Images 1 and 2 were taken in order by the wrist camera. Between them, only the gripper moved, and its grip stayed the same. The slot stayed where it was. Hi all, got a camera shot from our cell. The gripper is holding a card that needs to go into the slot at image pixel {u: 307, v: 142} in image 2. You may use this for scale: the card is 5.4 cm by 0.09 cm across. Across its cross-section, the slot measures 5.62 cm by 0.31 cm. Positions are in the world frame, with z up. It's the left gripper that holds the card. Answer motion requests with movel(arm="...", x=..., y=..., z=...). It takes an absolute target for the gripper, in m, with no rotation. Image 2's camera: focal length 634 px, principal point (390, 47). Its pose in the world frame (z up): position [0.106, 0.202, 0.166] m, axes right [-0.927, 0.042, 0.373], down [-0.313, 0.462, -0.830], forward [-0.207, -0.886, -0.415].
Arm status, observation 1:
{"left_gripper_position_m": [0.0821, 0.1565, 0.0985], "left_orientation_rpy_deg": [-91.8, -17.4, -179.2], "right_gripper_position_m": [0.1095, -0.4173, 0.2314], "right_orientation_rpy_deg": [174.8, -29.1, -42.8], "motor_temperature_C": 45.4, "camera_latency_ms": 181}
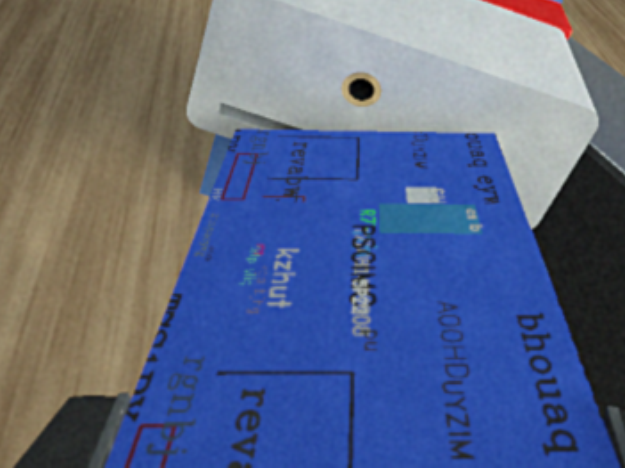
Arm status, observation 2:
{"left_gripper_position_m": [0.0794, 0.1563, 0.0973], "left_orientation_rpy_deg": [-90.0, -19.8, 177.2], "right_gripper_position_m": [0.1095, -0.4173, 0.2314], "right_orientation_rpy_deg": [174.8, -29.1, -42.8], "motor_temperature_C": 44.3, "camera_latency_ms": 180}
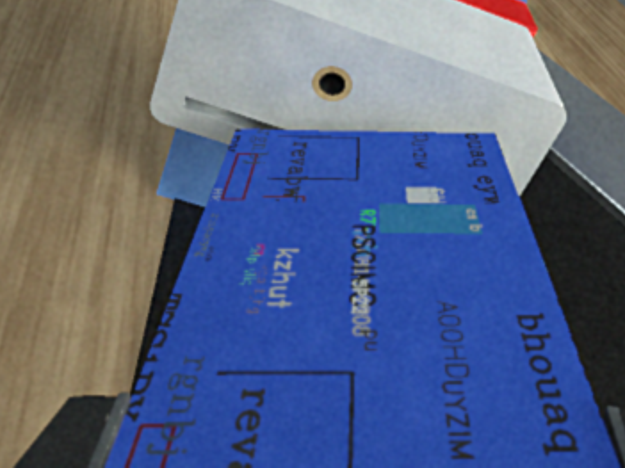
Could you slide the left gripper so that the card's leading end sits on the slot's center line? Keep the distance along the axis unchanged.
movel(arm="left", x=0.0893, y=0.1558, z=0.0858)
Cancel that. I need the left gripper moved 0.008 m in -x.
movel(arm="left", x=0.0714, y=0.1563, z=0.0973)
